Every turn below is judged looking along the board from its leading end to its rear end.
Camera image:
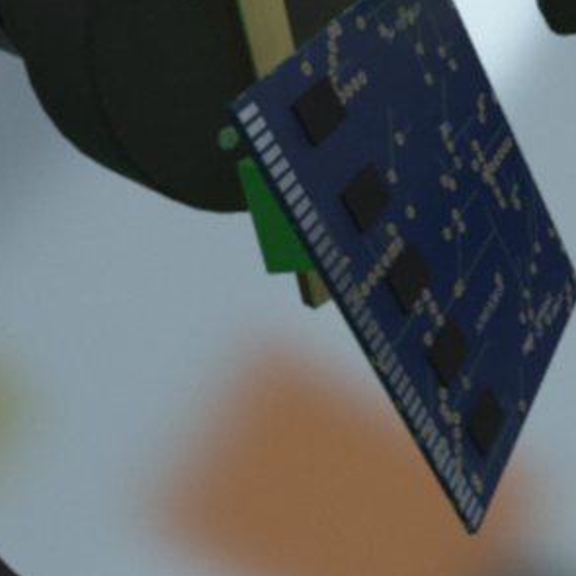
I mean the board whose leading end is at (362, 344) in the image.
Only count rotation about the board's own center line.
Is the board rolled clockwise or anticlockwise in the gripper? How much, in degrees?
18.7° anticlockwise
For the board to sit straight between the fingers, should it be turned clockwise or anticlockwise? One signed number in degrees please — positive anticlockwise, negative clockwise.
-18.7
